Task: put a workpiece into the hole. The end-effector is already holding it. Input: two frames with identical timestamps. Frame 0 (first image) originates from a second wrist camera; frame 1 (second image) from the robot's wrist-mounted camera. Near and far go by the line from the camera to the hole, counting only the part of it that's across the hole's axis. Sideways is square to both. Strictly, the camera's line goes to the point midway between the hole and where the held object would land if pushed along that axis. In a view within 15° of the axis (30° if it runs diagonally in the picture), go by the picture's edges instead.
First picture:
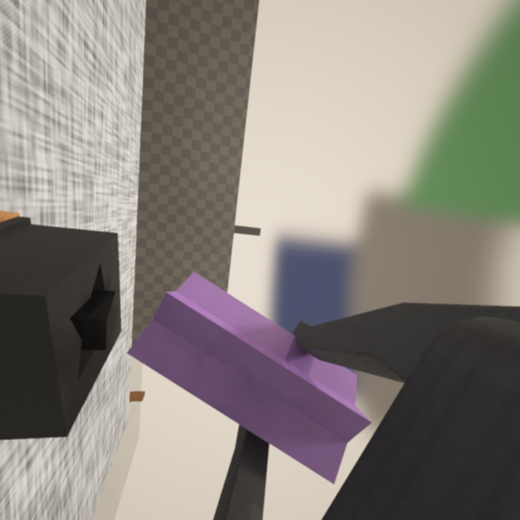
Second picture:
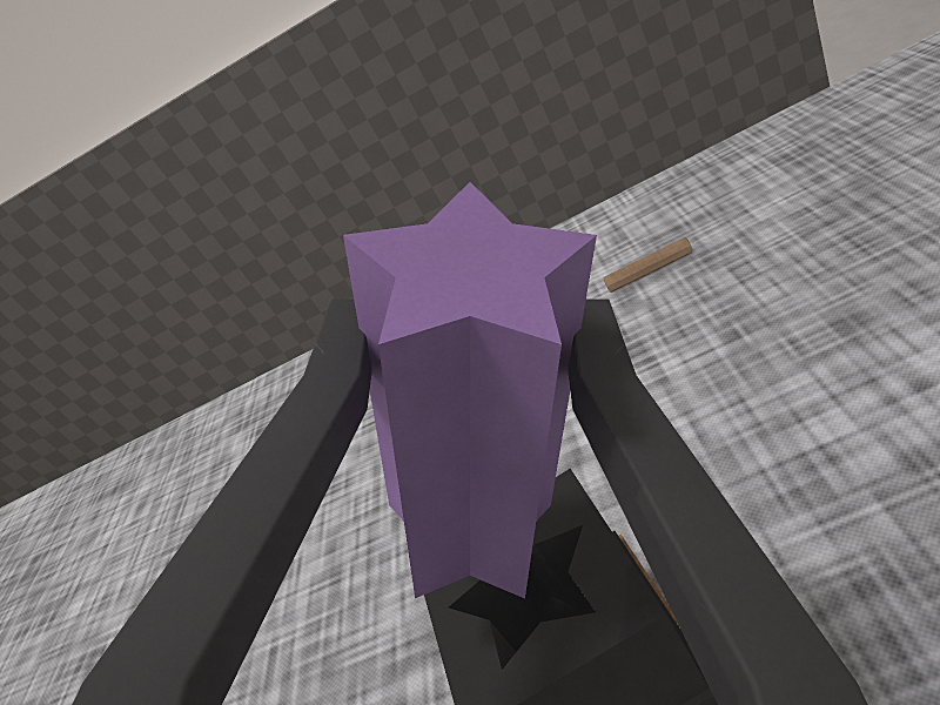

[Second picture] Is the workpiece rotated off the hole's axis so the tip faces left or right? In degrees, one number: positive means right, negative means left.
-17.0
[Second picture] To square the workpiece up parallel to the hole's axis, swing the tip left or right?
Right
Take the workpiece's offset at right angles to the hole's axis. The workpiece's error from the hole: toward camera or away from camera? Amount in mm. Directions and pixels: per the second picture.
Away from camera, 2.3 mm.
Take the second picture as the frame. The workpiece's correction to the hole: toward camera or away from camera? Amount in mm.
Toward camera, 2.3 mm.
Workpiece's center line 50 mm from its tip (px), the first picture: [274, 383]
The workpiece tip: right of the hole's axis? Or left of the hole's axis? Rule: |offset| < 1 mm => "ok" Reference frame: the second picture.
Left
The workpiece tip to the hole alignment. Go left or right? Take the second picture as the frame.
Right
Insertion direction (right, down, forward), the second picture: [0.45, 0.73, 0.52]
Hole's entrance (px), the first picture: [96, 319]
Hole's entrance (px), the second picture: [523, 585]
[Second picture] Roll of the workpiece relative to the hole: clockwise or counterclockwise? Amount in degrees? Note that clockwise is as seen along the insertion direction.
Clockwise, 20.2°
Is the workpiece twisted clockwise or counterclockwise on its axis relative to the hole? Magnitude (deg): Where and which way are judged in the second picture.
Clockwise, 20.2°
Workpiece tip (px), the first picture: [163, 313]
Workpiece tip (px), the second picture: [469, 529]
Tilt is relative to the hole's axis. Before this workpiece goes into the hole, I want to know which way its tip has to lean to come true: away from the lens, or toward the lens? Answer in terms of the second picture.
Toward the lens
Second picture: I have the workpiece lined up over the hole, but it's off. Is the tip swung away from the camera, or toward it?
Away from the camera.
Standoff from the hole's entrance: 22.6 mm
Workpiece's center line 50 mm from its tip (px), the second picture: [469, 388]
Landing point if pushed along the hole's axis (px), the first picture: [98, 310]
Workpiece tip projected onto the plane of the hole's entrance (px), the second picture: [512, 585]
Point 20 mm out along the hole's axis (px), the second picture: [486, 536]
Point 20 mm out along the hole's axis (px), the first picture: [155, 321]
